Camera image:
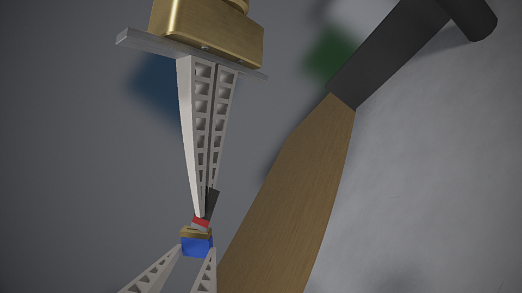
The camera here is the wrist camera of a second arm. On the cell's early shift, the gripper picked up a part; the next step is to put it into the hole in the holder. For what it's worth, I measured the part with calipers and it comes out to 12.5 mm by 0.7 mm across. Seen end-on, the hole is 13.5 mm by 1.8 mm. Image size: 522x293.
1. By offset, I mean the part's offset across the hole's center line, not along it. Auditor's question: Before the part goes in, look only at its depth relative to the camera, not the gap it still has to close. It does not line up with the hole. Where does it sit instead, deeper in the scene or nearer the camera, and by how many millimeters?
Nearer the camera, 5 mm
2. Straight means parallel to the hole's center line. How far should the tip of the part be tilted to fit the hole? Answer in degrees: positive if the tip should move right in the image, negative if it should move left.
+19°
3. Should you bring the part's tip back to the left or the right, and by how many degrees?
The right, 19°
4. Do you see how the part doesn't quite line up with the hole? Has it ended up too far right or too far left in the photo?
It's ended up too far right.
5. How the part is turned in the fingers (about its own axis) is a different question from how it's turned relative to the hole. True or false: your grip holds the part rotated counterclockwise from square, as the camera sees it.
True
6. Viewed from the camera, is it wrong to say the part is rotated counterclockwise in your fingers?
No
